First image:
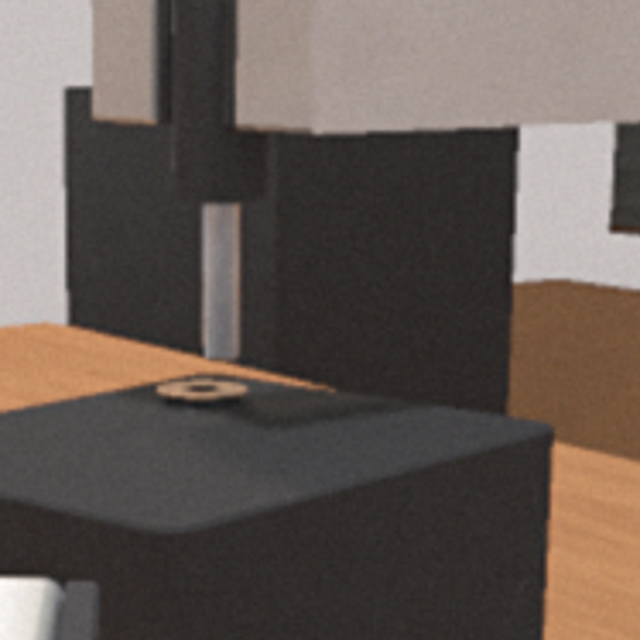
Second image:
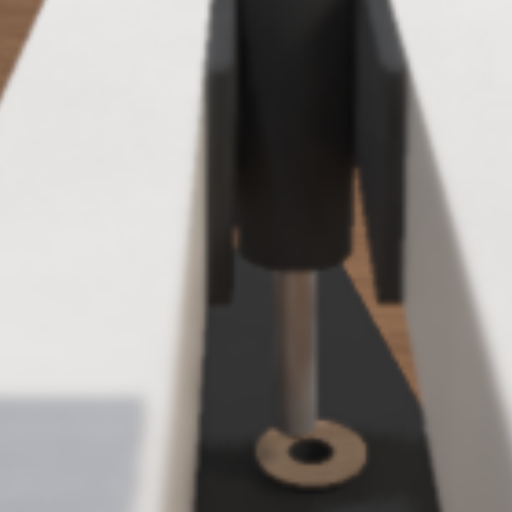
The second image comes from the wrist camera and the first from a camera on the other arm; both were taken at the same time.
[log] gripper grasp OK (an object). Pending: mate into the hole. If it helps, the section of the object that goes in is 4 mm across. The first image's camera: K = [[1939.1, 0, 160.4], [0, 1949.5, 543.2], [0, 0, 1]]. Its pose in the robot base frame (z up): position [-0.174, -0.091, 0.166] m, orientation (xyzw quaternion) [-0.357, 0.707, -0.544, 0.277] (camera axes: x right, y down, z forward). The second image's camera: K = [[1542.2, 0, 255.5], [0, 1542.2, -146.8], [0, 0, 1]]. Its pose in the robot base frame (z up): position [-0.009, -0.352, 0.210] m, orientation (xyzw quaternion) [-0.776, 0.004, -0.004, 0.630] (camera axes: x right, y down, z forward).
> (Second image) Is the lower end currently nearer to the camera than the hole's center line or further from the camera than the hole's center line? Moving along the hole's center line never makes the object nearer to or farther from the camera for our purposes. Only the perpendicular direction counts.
Nearer
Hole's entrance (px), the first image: [202, 389]
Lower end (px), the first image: [222, 360]
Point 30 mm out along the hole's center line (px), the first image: [202, 116]
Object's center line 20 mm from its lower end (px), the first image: [221, 179]
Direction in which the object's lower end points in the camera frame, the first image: [0.01, 0.97, 0.26]
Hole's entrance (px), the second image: [311, 451]
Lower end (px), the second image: [293, 429]
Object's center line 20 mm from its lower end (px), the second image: [295, 224]
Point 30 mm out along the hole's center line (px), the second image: [313, 147]
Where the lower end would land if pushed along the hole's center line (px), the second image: [293, 461]
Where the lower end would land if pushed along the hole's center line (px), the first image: [222, 389]
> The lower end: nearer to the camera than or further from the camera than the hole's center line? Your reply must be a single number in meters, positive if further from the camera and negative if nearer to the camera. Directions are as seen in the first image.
-0.0004
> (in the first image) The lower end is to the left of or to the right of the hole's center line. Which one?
Right
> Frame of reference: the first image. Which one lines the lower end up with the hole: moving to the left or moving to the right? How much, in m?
0.0023 m left
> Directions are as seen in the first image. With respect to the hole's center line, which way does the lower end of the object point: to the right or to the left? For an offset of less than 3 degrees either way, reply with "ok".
ok
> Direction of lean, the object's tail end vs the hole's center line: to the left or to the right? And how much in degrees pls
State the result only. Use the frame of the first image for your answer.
1 degree left
